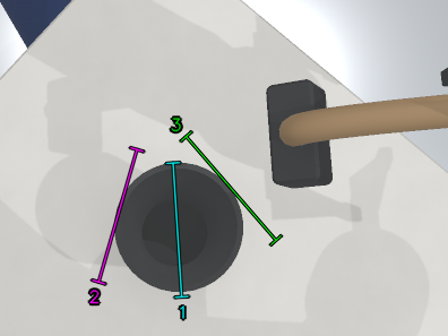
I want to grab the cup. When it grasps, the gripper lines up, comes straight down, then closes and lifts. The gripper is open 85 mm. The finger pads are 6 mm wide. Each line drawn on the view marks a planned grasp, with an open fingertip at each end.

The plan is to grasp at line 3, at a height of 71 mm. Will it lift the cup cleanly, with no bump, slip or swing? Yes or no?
No
